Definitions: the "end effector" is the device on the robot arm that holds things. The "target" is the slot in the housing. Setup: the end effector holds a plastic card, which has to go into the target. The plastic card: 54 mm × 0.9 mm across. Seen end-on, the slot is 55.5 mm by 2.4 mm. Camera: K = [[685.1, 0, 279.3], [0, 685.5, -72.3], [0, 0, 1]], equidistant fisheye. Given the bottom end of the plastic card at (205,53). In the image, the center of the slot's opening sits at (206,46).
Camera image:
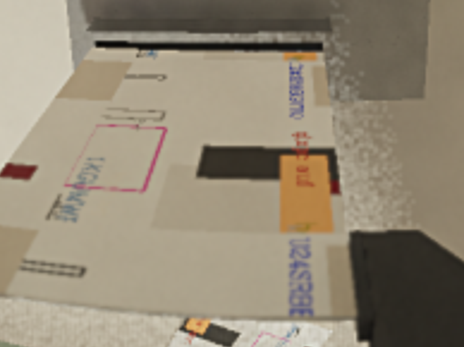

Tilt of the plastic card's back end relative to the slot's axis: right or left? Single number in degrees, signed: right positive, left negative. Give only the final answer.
0
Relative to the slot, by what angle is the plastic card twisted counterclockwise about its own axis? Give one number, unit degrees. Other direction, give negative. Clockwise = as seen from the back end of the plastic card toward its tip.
-1
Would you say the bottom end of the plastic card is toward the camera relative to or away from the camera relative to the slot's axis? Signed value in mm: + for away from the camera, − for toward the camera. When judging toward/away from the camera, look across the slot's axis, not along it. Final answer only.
-1.4
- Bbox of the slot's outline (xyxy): [94, 40, 322, 50]
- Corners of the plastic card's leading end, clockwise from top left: (97,47), (317,52), (317,56), (97,51)
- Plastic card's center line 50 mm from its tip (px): (170,163)
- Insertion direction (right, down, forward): [0.01, -0.20, 0.98]
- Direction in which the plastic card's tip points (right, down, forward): [0.01, -0.19, 0.98]
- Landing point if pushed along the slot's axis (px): (208,41)
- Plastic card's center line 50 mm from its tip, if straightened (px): (172,165)
